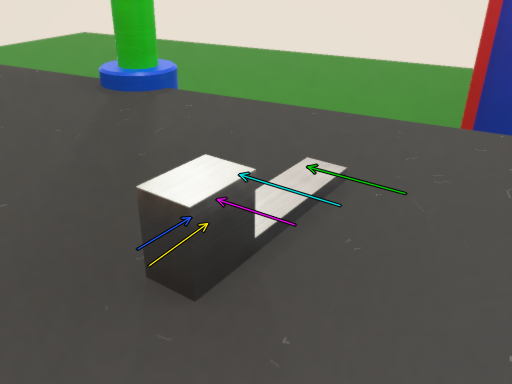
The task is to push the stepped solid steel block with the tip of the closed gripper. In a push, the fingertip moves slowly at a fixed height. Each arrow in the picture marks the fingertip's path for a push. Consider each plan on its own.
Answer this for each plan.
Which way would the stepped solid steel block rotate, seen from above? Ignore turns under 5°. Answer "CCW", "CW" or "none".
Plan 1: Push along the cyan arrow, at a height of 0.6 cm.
CCW
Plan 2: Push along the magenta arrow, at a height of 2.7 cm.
CW
